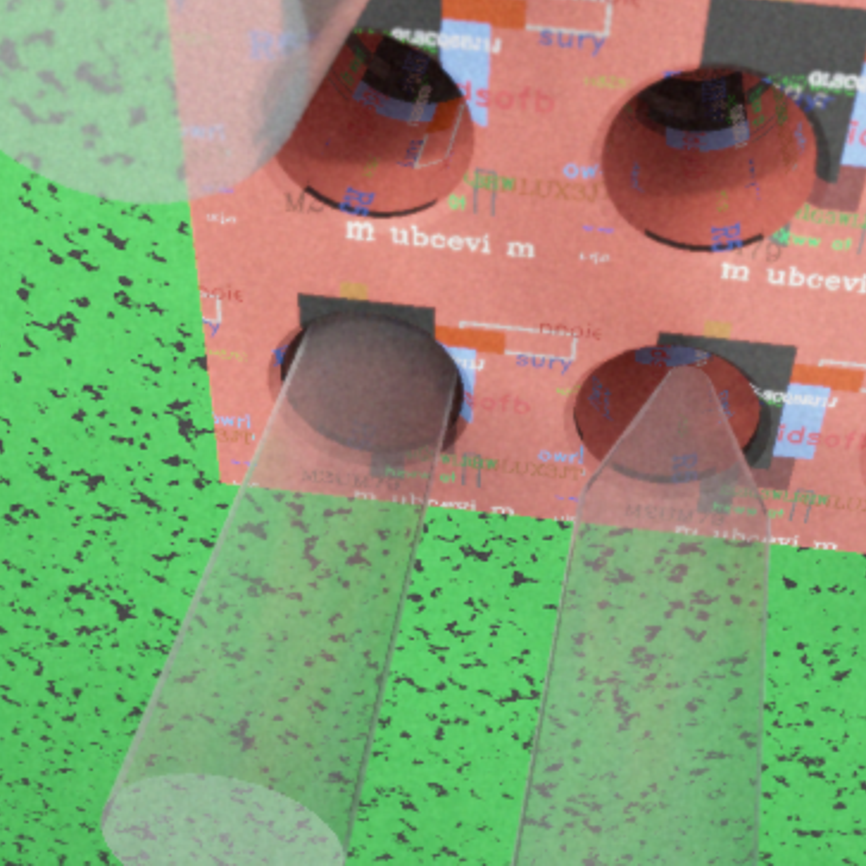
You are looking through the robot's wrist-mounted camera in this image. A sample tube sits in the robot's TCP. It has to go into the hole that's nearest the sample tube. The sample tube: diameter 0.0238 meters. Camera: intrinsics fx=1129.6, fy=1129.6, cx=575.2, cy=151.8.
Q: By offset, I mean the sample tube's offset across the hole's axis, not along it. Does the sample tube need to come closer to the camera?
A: No.

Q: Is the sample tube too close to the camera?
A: Yes.

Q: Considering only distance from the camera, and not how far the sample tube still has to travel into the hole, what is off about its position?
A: It is too close to the camera

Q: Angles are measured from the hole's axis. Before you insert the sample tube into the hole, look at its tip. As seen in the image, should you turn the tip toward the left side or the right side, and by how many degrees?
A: The left side, 6 degrees

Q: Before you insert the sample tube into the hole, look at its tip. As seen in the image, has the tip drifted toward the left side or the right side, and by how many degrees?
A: The right side, 6 degrees

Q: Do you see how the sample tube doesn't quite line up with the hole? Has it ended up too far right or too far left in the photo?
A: It's ended up too far right.

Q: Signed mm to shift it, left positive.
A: 3.2 mm

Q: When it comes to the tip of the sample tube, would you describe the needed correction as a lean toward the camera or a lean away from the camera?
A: Away
